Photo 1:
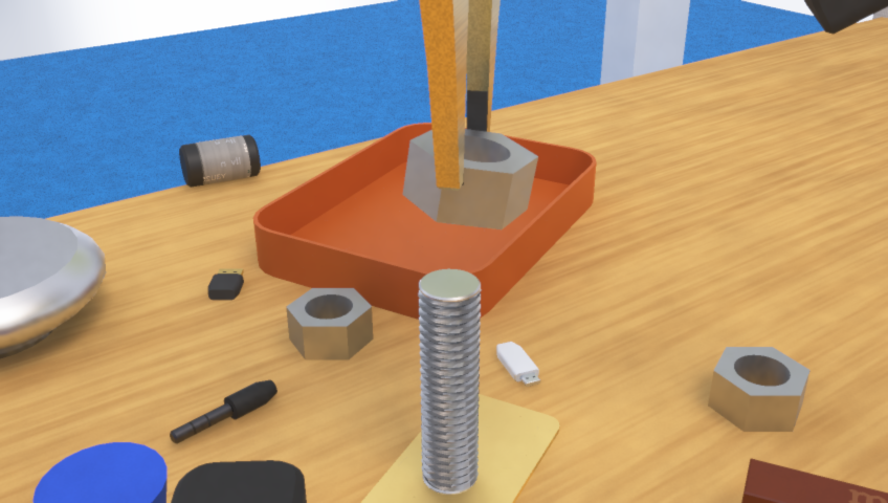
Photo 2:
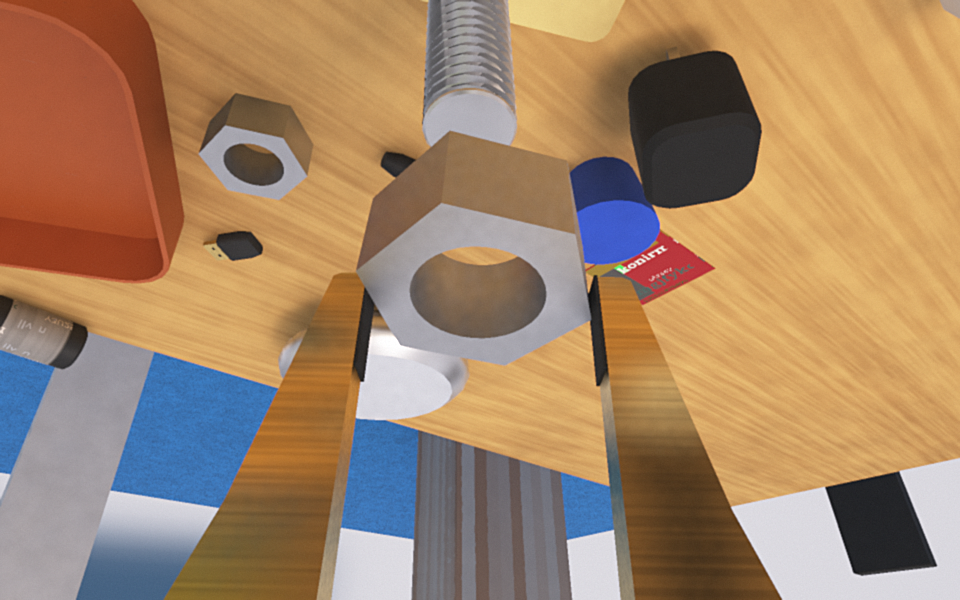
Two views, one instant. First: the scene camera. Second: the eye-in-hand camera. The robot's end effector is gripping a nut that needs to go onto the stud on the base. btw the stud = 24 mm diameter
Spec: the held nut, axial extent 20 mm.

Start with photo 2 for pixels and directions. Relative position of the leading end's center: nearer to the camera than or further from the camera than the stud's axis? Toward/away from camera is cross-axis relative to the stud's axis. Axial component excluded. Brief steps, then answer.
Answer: Photo 2: leading end at (481, 222), stud at (469, 131)
Photo 1: leading end at (465, 202), stud at (449, 283)
Let g be the gap along the axis, d the offset away from photo 2's camera, and s the offset to the right in photo 2
s ≈ 2.2 mm
In photo 2 it looks 17.9 mm out along the axis: 0.66 g + 0.75 d - 0.01 s = 17.9
In photo 1 it looks 5.5 mm across the axis (right is positive): -0.98 d - 0.2 s = 5.5
Solving: g = 34.0 mm, d = -6.1 mm
Final answer: nearer
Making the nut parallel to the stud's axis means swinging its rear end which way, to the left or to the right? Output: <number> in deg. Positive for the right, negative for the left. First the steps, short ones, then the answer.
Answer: Leading end at (481, 222)
20 mm back along its center line: (477, 294)
If it were straight, that would be at (483, 304)
The difference has a component of 5.1 px to the left
At about 5.43 px/mm, that's 5.1 / 5.43 = 0.9 mm
Its rear end leans asin(0.9 / 20) = 3° that way, so its leading end points to the right
Final answer: 3
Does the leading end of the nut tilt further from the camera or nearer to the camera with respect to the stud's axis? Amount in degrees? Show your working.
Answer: Leading end at (481, 222)
20 mm back along its center line: (477, 294)
If it were straight, that would be at (483, 304)
The difference has a component of 8.7 px nearer to the camera
At about 2.97 px/mm, that's 8.7 / 2.97 = 2.9 mm
Its rear end leans asin(2.9 / 20) = 8° that way, so its leading end points further from the camera
Final answer: further, 8°
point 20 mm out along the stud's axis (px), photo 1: (449, 234)
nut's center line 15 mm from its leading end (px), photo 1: (472, 163)
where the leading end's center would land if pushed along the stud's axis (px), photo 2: (478, 110)
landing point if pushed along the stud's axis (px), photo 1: (464, 287)
